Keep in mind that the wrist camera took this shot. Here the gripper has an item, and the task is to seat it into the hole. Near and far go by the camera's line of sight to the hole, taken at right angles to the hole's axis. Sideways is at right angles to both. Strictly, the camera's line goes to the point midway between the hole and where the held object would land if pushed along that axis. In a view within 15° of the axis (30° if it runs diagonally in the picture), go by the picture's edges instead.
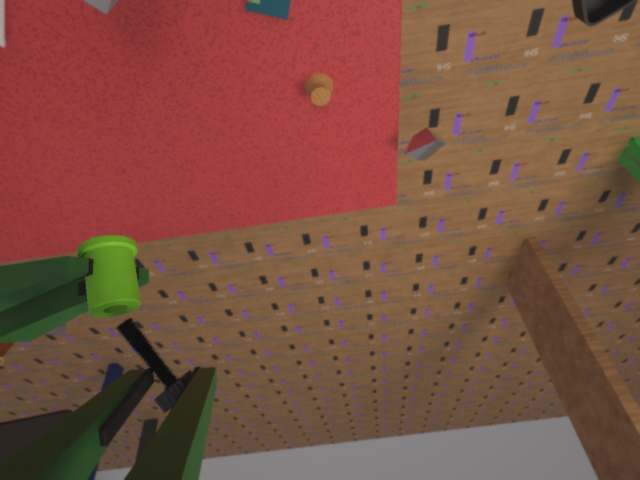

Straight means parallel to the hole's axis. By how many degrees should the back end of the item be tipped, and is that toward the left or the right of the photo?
27°, toward the left.
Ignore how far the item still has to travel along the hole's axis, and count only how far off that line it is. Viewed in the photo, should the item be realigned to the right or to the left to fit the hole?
Left
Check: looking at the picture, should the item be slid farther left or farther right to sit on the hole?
Farther left
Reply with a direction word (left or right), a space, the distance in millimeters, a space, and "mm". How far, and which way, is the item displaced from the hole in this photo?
right 1.8 mm
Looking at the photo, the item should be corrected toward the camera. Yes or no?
Yes
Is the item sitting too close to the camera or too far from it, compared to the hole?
Too far
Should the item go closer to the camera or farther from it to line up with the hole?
Closer
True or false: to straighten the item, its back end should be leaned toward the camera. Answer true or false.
true
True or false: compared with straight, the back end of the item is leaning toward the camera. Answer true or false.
false
